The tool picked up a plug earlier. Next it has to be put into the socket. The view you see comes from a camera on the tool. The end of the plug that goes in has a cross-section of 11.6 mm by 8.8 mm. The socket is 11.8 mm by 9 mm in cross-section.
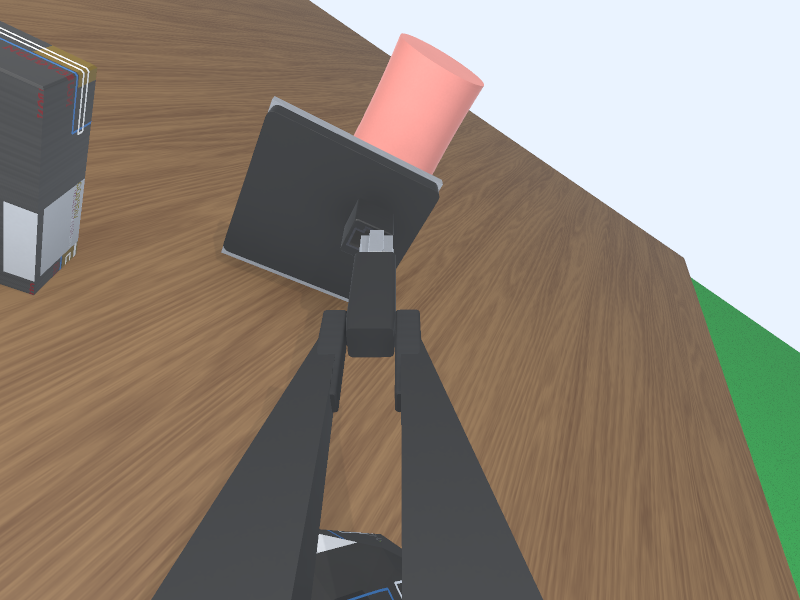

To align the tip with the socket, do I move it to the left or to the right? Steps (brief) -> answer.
Tip at (377, 242), socket at (366, 243)
Gap along the axis ≈ 2.9 mm
Pushed straight in, it lands at (377, 238)
Its miss has a component of 10.5 px to the right
Scale that way ≈ 2.67 px/mm
Offset = 10.5 / 2.67 = 3.9 mm
Answer: Left
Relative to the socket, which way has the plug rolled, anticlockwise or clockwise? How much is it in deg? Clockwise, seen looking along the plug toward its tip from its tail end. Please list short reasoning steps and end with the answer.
Across its tip, its midline runs from (361, 243) to (393, 242)
Matched to the socket, that would run from (363, 236) to (391, 249)
So it's rolled about 28° anticlockwise
Answer: 28° anticlockwise
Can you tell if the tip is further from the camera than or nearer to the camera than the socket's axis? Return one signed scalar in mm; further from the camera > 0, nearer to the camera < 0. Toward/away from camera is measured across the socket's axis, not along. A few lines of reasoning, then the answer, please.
Tip at (377, 242), socket at (366, 243)
Gap along the axis ≈ 2.9 mm
Pushed straight in, it lands at (377, 238)
Its miss has a component of 5.3 px nearer to the camera
Scale that way ≈ 2.3 px/mm
Offset = 5.3 / 2.3 = 2.3 mm
Answer: -2.3
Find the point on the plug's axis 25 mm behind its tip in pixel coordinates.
(374, 282)
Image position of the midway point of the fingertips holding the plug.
(372, 319)
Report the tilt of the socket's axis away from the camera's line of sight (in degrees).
31
